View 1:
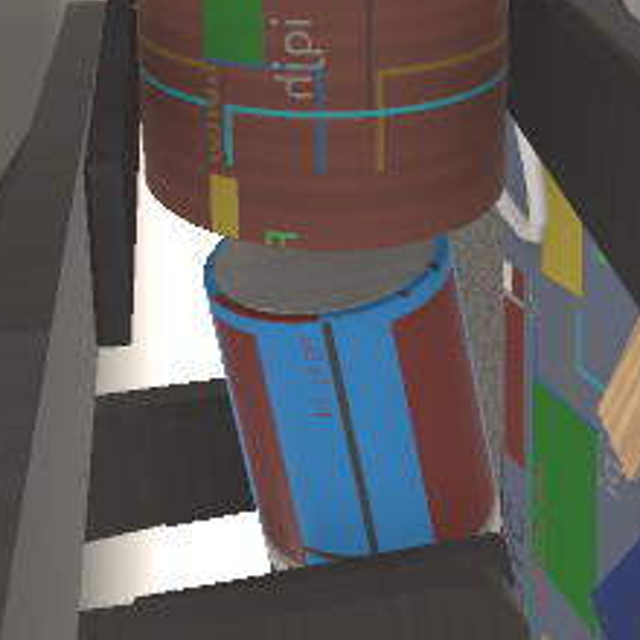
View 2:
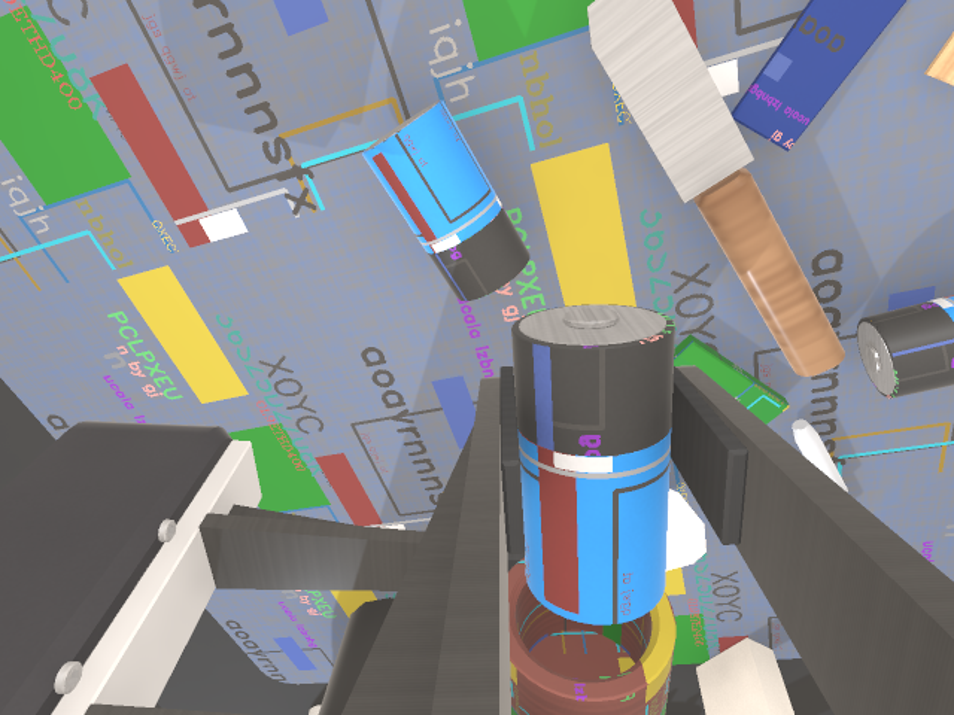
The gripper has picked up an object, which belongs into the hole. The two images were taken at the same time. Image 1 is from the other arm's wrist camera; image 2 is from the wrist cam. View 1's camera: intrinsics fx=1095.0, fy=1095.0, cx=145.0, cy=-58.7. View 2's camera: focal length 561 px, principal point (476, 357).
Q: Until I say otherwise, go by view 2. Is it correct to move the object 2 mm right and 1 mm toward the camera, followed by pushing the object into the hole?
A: Not yet. That move goes the wrong way. Tilt the object's tail end 10° toward the camera, pivoting on its leading end. Move the object 2 mm left and 1 mm toward the camera. Then slide it straight in.
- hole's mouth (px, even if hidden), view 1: (320, 170)
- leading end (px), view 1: (322, 249)
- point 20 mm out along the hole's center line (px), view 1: (323, 350)
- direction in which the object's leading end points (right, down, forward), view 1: [-0.22, -0.96, -0.18]
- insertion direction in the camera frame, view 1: [-0.05, -0.98, -0.19]
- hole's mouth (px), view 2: (582, 609)
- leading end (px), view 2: (593, 574)
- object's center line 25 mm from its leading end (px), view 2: (592, 458)
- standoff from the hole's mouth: 10 mm
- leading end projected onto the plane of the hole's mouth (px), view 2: (592, 607)
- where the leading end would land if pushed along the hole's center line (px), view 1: (320, 161)
